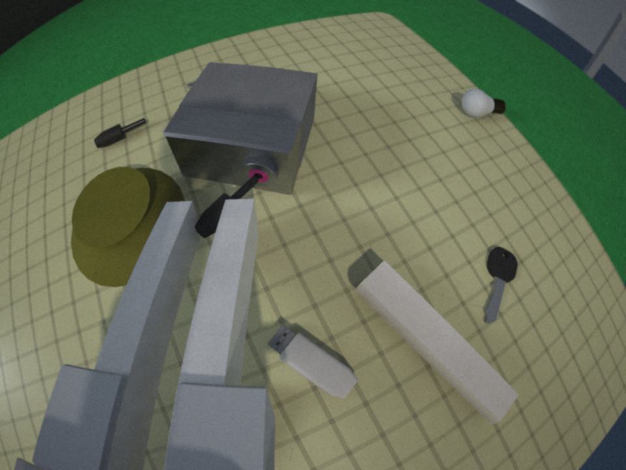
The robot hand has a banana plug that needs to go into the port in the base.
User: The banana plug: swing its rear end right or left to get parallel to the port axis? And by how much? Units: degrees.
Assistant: 25° right

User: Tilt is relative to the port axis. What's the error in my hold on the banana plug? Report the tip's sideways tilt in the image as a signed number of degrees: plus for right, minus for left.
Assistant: 25°

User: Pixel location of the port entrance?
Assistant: x=258, y=175

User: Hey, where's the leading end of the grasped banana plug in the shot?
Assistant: x=256, y=178

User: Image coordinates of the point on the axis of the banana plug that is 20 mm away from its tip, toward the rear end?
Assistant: x=227, y=205

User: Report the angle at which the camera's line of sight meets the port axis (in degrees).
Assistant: 57

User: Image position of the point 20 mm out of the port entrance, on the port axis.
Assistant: x=246, y=210

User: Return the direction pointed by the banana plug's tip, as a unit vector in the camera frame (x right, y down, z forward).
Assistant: [0.59, -0.69, 0.42]

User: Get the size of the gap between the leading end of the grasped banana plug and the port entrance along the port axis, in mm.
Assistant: 1.7

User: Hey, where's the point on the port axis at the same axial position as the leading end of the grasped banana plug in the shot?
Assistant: x=257, y=178

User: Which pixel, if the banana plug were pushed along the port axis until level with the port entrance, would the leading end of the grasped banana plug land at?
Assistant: x=257, y=175

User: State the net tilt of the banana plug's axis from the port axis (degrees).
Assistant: 25

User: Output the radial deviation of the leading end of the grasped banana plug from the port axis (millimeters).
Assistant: 0.5
